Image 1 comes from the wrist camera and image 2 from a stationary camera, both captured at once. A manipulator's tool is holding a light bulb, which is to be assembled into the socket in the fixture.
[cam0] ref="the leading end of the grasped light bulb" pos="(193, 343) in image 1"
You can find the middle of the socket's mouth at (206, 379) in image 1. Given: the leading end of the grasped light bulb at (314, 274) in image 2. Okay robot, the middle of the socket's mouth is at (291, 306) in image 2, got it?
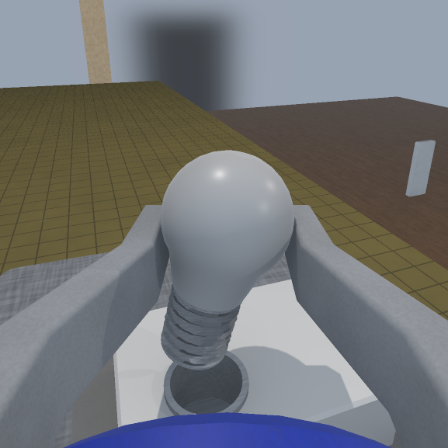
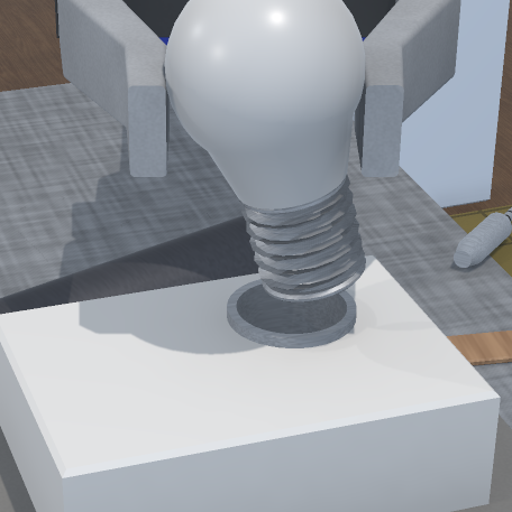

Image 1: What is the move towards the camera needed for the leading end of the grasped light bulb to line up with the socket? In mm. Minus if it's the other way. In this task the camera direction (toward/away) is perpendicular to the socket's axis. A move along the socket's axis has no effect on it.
6
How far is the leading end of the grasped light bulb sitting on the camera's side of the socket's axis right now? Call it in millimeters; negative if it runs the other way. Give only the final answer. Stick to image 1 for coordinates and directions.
-6
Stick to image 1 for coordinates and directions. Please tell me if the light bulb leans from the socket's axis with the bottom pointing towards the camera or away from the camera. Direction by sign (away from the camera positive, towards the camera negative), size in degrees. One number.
-1
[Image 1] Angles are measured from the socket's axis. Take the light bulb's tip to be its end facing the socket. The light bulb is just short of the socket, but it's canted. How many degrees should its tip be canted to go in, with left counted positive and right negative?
-14°
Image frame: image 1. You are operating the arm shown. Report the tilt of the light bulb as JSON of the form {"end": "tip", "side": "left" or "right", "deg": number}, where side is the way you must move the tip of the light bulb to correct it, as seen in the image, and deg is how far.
{"end": "tip", "side": "right", "deg": 14}
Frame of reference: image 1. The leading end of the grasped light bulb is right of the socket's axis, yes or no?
no
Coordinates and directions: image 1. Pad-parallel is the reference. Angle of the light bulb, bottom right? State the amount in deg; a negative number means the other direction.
-14
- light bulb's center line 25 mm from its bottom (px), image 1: (208, 288)
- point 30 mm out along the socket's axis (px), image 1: (204, 315)
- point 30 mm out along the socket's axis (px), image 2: (295, 194)
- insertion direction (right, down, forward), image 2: [0.01, 0.84, 0.55]
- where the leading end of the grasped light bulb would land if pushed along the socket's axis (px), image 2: (312, 317)
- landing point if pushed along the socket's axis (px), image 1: (194, 367)
